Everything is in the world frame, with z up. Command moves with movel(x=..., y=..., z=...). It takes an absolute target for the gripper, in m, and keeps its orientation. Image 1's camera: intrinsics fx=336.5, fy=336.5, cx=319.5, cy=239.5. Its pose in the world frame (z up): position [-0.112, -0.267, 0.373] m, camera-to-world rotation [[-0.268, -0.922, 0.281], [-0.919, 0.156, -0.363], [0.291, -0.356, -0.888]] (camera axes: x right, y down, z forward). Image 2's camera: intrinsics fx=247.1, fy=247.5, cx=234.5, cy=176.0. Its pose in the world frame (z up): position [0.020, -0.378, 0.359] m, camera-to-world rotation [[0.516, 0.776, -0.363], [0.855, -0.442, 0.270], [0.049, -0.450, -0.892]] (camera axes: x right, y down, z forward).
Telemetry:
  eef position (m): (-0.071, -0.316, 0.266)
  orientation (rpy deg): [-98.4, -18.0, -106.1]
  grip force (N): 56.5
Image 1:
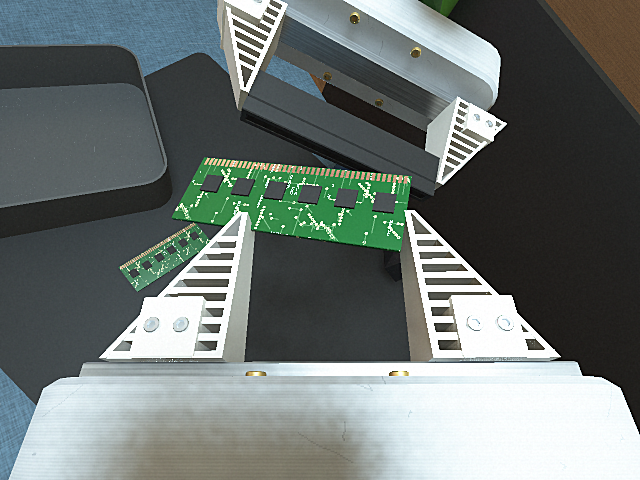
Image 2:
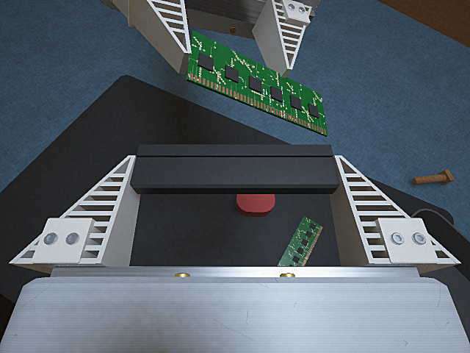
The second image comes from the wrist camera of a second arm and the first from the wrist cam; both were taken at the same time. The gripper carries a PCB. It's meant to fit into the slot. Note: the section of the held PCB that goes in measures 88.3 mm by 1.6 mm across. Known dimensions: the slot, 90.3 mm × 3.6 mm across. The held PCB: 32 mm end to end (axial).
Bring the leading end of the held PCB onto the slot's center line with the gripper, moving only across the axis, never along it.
movel(x=-0.079, y=-0.330, z=0.257)
